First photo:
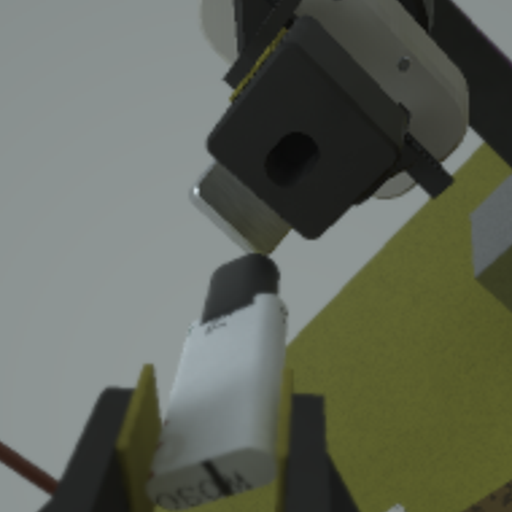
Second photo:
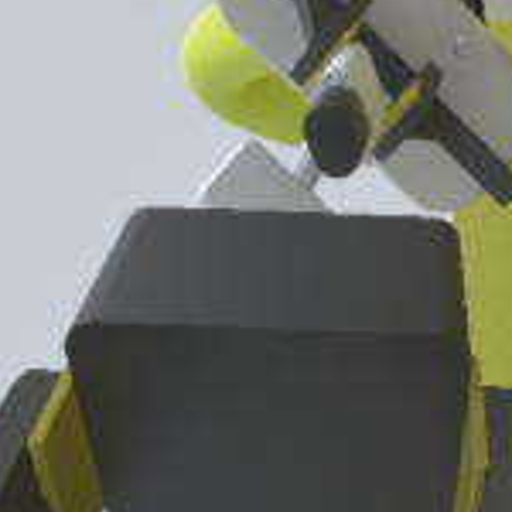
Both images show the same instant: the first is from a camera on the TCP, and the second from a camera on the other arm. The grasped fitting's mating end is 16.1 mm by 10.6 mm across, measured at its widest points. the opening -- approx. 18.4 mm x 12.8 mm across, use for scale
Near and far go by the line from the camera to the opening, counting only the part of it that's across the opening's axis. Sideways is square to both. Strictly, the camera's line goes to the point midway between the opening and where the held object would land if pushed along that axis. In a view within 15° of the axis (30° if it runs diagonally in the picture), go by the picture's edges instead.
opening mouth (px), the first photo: (291, 160)
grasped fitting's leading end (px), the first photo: (245, 278)
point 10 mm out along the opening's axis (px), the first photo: (285, 174)
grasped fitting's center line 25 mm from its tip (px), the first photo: (234, 339)
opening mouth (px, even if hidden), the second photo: (295, 312)
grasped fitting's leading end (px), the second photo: (331, 143)
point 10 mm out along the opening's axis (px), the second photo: (301, 277)
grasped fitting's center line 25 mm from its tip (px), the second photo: (346, 116)
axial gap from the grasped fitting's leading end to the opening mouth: 6.77 cm
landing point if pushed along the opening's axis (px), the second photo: (300, 324)
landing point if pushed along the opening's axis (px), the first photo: (297, 157)
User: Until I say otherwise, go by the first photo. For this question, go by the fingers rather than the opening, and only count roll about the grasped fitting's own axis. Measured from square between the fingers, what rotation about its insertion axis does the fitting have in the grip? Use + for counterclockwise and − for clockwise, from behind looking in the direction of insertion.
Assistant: 26°
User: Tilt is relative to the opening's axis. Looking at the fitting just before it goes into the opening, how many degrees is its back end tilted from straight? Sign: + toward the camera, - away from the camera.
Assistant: +7°
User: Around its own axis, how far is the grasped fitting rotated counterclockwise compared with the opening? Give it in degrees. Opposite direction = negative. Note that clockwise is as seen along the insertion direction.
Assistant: -24
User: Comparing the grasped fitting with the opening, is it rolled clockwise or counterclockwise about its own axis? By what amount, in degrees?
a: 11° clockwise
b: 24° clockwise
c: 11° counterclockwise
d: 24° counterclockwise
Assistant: b
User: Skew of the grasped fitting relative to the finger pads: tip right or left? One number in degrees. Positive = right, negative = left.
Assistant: 0
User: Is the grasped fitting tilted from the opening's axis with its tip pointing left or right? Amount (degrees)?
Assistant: 7° left
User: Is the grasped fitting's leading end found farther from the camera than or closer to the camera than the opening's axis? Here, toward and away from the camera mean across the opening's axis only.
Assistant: closer
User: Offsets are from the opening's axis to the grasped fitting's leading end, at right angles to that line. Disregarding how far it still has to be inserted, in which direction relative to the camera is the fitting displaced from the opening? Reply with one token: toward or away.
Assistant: toward
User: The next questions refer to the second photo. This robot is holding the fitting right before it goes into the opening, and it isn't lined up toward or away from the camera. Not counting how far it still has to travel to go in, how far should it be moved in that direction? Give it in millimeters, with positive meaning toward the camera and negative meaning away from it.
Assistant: +2.0 mm
